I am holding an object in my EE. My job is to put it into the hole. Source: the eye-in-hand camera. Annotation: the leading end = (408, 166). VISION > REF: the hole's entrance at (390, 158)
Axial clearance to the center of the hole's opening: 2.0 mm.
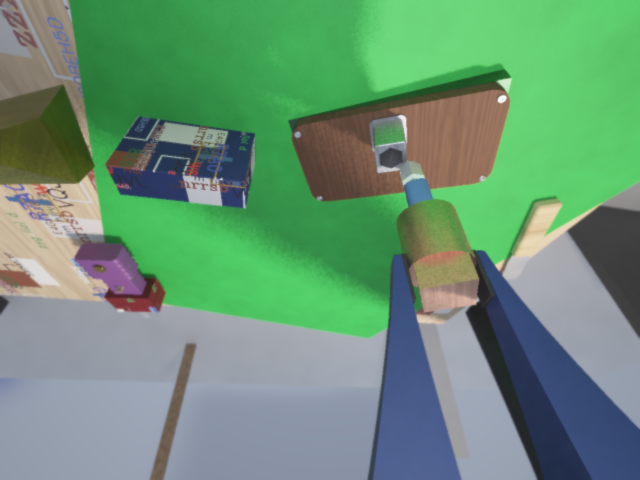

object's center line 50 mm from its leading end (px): (429, 233)
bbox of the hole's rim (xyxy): [378, 147, 402, 168]
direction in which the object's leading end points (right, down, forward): [-0.02, -0.80, 0.61]
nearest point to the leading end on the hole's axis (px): (391, 160)
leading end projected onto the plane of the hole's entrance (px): (408, 163)
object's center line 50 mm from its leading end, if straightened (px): (419, 234)

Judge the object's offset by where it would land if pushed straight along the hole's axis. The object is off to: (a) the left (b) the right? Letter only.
b

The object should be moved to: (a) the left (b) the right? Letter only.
a

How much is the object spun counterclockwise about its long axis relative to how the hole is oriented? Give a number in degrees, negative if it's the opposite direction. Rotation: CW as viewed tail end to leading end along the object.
6

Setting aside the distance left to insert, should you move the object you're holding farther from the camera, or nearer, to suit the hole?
Nearer

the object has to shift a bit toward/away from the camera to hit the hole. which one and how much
toward, 6.2 mm

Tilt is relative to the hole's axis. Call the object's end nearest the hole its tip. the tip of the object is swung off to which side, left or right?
left

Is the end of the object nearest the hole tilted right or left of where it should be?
left
